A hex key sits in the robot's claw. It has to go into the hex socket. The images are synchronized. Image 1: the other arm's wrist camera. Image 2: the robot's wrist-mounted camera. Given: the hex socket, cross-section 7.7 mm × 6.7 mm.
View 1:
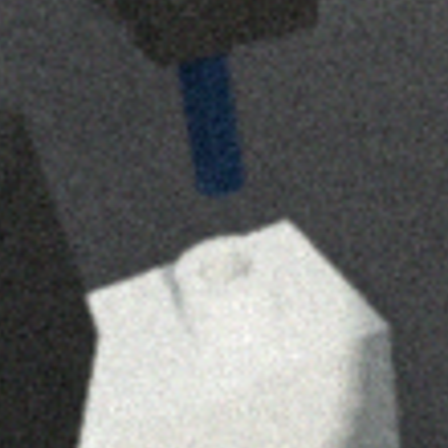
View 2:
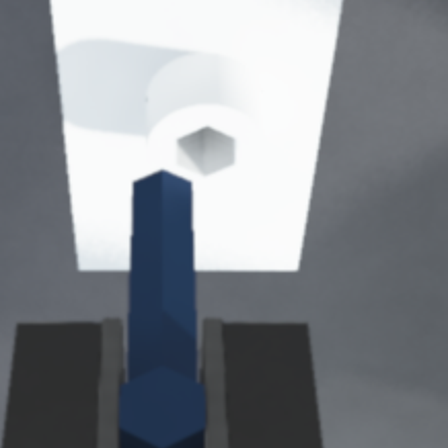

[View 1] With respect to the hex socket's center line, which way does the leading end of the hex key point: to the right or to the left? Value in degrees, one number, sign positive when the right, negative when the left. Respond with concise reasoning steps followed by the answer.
Leading end at (222, 186)
10 mm back along its center line: (212, 121)
If it were straight, that would be at (212, 121)
The difference has a component of 0.0 px to the left
At about 7.92 px/mm, that's 0.0 / 7.92 = 0.0 mm
Its back end leans asin(0.0 / 10) = 0° that way
Final answer: 0
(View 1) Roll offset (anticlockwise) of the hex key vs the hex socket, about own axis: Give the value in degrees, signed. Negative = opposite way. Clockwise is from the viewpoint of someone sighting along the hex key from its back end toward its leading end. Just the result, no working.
0
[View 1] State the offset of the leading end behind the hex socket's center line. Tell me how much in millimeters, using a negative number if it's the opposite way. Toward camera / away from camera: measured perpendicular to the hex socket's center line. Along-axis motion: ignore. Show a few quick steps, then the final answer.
View 1: leading end at (222, 186), hex socket at (225, 265)
View 2: leading end at (162, 190), hex socket at (206, 152)
Let g be the gap along the axis, d the offset away from view 1's camera, and s the offset to the right in view 1
s ≈ 1.2 mm
In view 1 it looks 10.4 mm out along the axis: 0.81 g + 0.58 d = 10.4
In view 2 it looks -4.5 mm across the axis (right is positive): -0.92 d + 0.4 s = -4.5
Solving: g = 9.0 mm, d = 5.4 mm
Final answer: 5.4
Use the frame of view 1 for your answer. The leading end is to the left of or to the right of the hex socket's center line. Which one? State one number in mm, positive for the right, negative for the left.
1.2
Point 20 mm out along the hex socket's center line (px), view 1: (205, 136)
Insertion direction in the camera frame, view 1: [0.04, 0.84, 0.53]
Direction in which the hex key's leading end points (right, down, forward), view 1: [0.04, 0.84, 0.53]
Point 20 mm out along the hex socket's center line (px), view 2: (211, 294)
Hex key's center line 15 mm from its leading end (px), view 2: (162, 306)
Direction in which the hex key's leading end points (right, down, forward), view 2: [0.00, -0.81, 0.59]
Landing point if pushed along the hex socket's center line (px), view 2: (162, 131)
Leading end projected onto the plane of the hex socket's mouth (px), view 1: (230, 241)
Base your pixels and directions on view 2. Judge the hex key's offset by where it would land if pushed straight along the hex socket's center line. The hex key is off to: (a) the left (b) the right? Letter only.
a
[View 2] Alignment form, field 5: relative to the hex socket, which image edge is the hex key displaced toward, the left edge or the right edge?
Left edge
